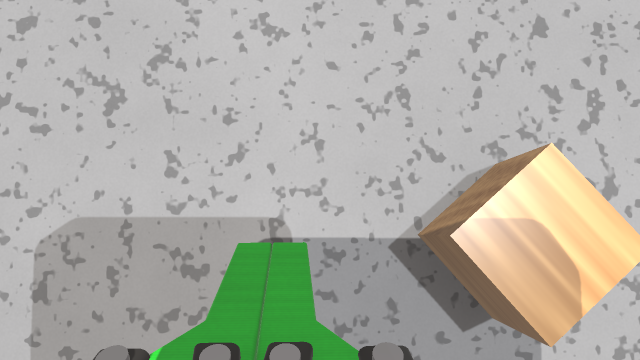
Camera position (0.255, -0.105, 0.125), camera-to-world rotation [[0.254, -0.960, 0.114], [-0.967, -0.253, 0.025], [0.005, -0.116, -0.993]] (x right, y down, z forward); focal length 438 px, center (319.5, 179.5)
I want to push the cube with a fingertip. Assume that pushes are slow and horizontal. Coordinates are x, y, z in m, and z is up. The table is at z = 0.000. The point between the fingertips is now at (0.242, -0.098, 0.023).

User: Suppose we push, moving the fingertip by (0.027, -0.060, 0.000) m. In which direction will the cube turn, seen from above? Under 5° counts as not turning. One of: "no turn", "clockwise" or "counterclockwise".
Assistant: clockwise

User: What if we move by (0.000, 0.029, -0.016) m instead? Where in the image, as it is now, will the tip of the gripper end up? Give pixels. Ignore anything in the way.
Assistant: (175, 247)
